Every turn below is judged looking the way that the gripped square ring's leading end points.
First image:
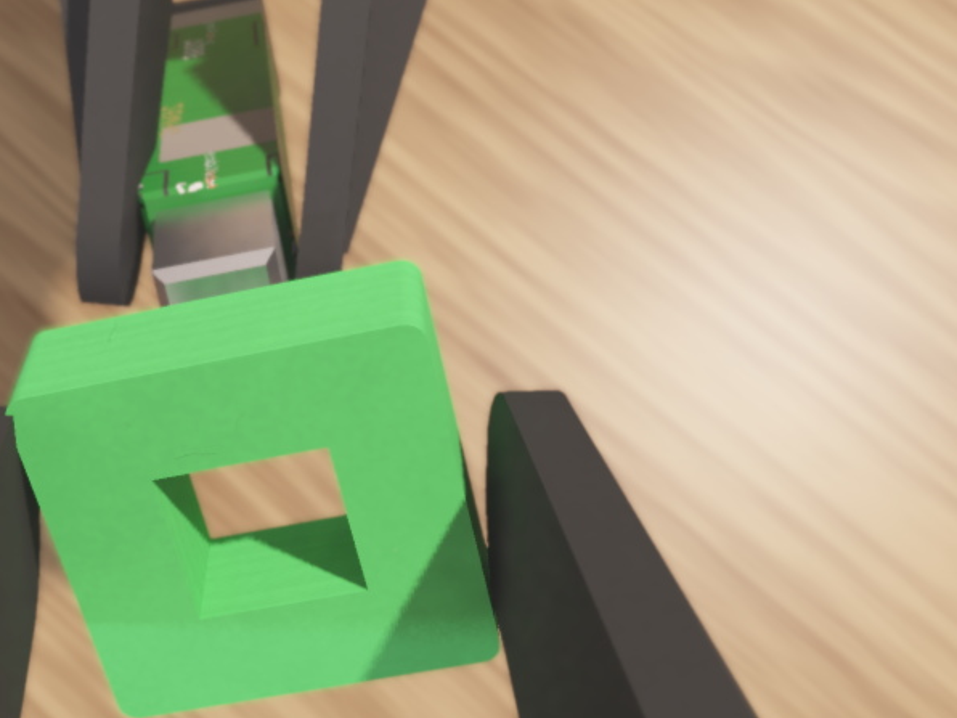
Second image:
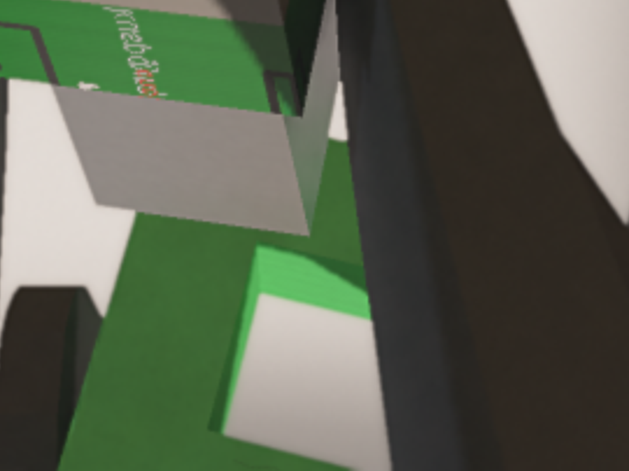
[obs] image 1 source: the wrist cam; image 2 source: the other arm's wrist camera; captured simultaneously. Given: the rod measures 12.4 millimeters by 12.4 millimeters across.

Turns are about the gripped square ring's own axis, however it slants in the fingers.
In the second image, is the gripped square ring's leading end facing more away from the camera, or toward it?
toward

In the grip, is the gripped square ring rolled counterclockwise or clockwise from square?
counterclockwise

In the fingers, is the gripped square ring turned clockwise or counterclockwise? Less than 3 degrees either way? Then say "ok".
counterclockwise
